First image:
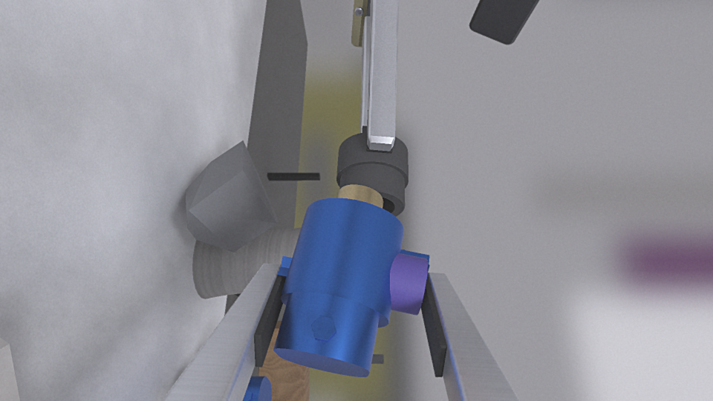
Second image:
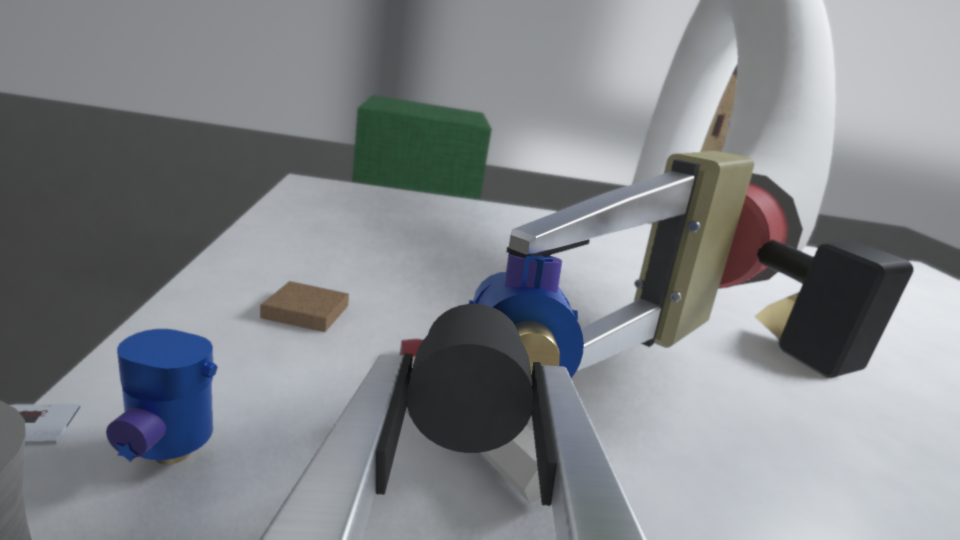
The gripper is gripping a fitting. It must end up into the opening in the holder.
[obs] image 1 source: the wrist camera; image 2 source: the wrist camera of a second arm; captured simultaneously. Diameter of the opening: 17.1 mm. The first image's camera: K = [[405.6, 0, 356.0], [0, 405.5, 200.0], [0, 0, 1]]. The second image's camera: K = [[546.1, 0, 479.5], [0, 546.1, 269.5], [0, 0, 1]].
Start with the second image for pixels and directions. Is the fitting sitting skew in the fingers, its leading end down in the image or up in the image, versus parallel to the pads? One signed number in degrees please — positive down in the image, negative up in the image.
-9

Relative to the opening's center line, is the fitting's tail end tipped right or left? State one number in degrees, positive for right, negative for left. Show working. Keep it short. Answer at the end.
Leading end at (531, 359)
50 mm back along its center line: (519, 308)
If it were straight, that would be at (522, 287)
The difference has a component of 3.0 px left
At about 2.84 px/mm, that's 3.0 / 2.84 = 1.1 mm
Its tail end leans asin(1.1 / 50) = 1° that way, so its leading end points right
=> -1

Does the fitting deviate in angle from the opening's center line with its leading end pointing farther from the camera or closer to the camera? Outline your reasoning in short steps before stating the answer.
Leading end at (531, 359)
50 mm back along its center line: (519, 308)
If it were straight, that would be at (522, 287)
The difference has a component of 20.6 px farther from the camera
At about 2.6 px/mm, that's 20.6 / 2.6 = 7.9 mm
Its tail end leans asin(7.9 / 50) = 9° that way, so its leading end points closer to the camera
=> closer

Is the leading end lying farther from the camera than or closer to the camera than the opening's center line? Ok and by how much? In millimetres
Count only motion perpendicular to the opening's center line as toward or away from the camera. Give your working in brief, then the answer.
The second image: leading end at (531, 359), opening at (473, 346)
The first image: leading end at (360, 196), opening at (371, 207)
Let g be the gap along the axis, d the offset away from the second image's camera, and s the offset to the right in the second image
s ≈ 15.0 mm
In the second image it looks -2.3 mm out along the axis: 0.48 g - 0.87 d + 0.1 s = -2.3
In the first image it looks -3.3 mm out along the axis: 0.89 g - 0.1 d - 0.45 s = -3.3
Solving: g = 4.7 mm, d = 6.9 mm
=> farther, 6.9 mm
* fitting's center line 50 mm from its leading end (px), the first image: (323, 356)
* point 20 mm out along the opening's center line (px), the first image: (370, 259)
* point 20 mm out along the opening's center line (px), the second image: (475, 313)
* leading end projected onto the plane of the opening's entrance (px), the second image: (533, 368)
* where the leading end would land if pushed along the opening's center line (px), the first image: (361, 184)

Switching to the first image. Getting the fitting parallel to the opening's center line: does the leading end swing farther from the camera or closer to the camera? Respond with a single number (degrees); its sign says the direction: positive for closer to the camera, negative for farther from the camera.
1

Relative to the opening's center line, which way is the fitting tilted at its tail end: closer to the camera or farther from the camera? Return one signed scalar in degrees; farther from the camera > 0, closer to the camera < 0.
-1
